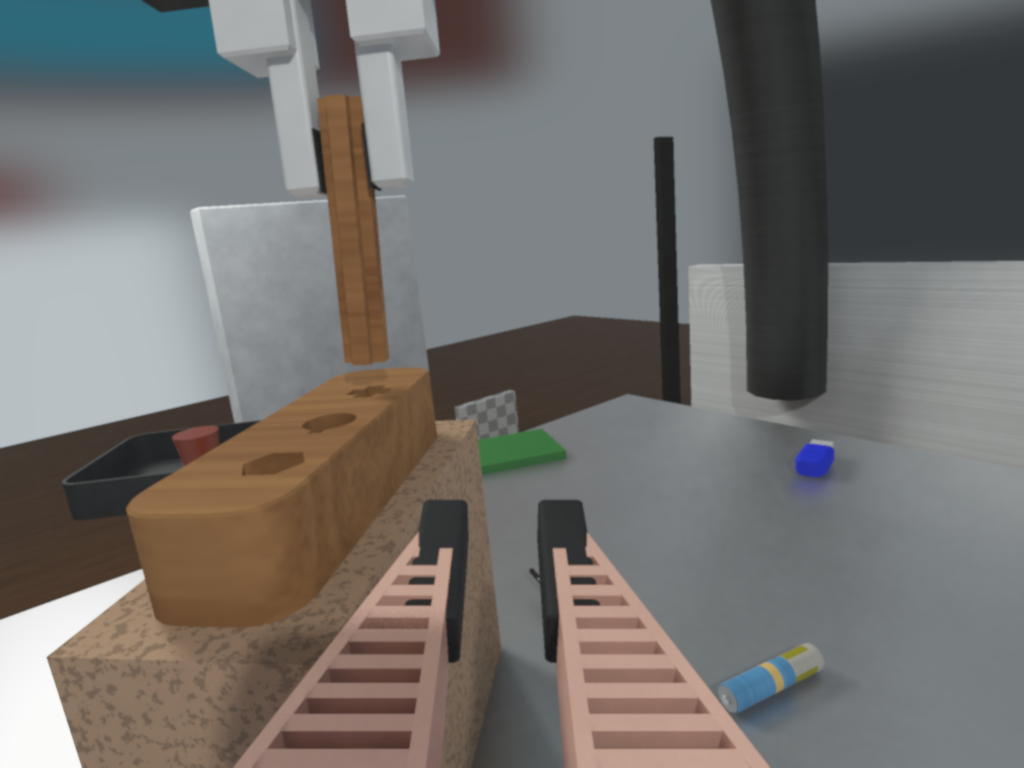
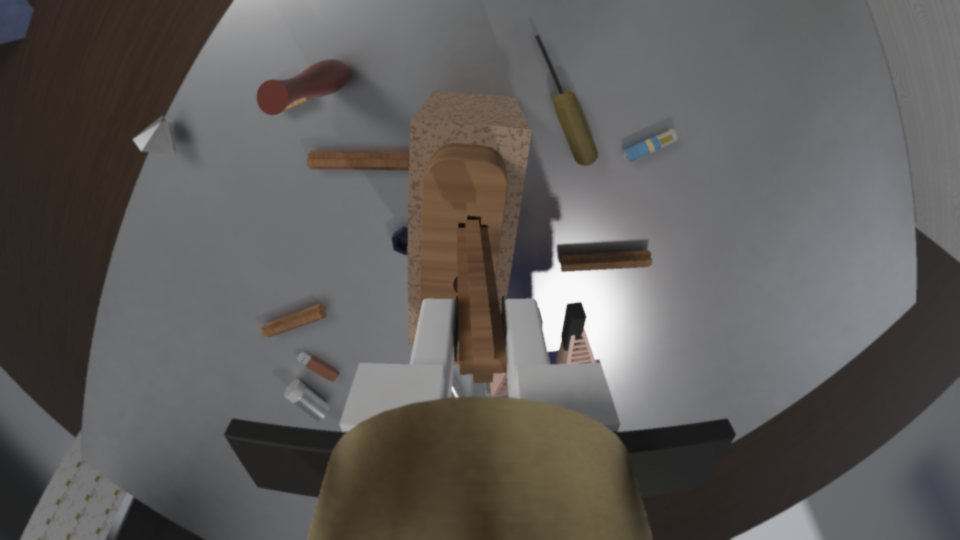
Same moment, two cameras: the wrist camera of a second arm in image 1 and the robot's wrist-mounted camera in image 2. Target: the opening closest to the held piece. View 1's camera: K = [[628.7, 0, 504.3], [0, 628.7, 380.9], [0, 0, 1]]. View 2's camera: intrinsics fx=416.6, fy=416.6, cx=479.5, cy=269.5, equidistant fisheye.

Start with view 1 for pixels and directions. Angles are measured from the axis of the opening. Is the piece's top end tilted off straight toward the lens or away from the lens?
Toward the lens, 2 degrees.
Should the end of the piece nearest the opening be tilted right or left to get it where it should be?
right
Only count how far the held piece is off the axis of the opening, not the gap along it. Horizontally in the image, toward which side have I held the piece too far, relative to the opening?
The right.
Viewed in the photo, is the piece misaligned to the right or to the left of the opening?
Right
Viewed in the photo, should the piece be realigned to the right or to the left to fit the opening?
Left
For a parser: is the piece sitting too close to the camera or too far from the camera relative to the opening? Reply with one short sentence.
It is too far from the camera.
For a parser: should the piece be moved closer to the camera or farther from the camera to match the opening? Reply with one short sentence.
It should be moved closer to the camera.
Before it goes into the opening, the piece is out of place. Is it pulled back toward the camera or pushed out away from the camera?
Pushed out
